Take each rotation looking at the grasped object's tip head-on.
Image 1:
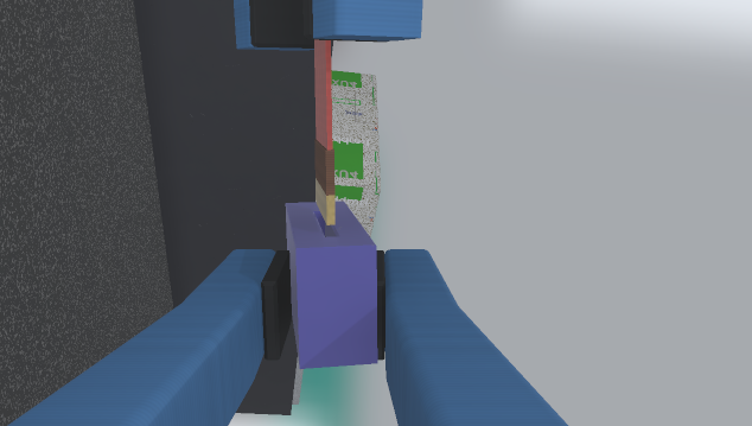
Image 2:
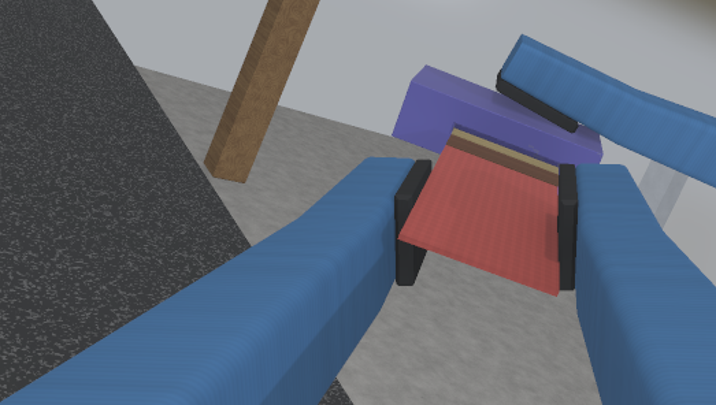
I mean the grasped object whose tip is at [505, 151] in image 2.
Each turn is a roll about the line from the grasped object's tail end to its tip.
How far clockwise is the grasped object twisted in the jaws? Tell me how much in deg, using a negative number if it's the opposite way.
-20
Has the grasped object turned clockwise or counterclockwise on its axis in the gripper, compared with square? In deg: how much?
20 degrees counterclockwise
